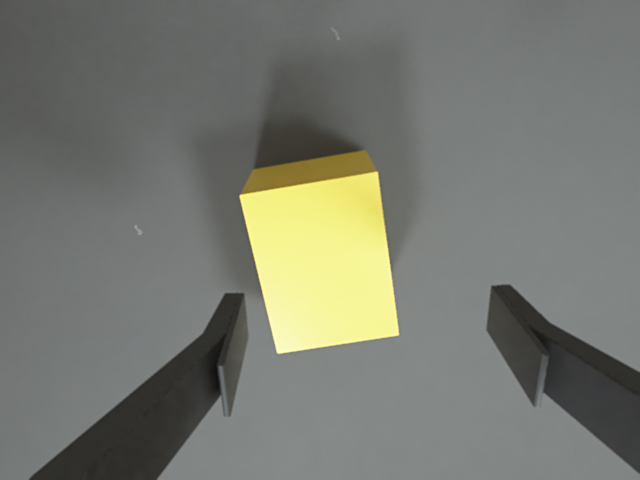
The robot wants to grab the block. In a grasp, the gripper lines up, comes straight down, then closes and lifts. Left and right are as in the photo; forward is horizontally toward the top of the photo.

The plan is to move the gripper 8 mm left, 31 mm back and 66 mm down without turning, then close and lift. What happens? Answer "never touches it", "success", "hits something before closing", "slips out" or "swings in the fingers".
success

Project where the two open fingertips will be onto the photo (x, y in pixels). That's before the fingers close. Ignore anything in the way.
(251, 299) and (412, 294)

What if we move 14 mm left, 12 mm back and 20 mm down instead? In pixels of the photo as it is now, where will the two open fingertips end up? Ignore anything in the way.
(216, 316) and (424, 309)

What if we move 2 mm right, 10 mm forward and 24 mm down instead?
(259, 253) and (474, 246)
